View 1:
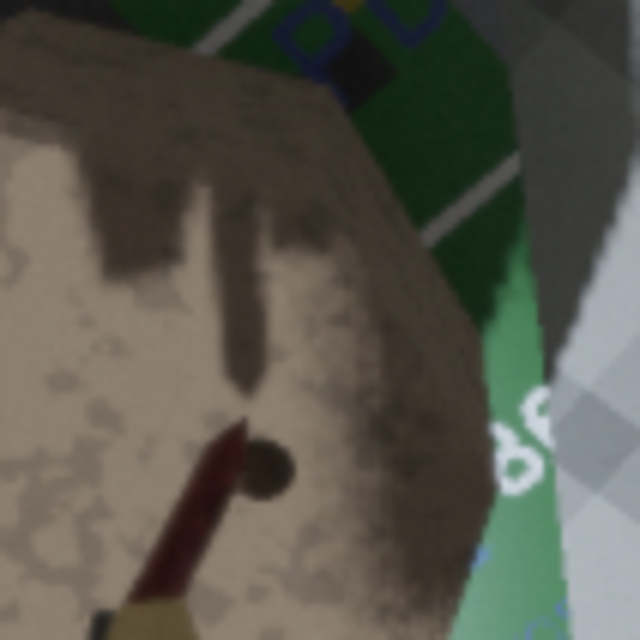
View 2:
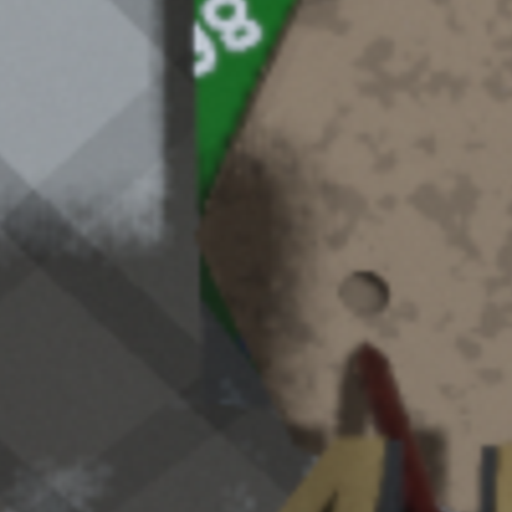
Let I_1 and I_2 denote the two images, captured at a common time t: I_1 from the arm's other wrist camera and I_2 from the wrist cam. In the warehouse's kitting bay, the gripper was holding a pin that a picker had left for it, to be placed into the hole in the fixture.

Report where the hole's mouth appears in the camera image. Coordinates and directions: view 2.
(364, 293)

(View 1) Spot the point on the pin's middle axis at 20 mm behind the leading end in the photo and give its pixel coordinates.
(164, 579)

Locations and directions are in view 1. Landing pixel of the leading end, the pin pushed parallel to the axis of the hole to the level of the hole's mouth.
(246, 411)

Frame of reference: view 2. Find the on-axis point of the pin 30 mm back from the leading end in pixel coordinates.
(412, 487)

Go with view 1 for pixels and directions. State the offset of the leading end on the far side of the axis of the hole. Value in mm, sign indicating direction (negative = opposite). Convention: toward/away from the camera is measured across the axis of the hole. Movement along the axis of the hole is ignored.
-5

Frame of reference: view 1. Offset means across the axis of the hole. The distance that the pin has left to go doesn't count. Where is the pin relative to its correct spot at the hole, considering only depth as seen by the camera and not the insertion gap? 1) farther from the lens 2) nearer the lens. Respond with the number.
2

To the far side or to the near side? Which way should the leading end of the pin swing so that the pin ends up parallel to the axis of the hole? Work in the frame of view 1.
far side

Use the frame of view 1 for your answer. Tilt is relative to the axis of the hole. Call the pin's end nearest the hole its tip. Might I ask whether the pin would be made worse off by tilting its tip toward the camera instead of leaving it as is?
Yes

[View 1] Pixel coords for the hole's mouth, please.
(260, 469)

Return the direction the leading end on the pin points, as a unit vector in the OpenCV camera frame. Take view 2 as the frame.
[-0.16, -0.46, 0.87]

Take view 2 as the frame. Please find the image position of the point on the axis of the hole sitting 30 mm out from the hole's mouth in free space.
(335, 463)

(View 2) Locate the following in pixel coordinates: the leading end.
(365, 342)

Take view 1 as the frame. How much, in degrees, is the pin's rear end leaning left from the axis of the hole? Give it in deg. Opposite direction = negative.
10

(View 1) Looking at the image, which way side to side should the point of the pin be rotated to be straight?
Left

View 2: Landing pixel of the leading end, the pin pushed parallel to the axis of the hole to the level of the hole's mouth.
(366, 335)

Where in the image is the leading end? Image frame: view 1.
(244, 419)

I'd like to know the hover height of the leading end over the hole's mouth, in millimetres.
2 mm

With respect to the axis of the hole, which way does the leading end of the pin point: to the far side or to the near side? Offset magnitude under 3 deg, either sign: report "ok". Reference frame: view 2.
far side

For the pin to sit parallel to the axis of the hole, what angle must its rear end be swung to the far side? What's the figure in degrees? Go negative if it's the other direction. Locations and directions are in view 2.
8
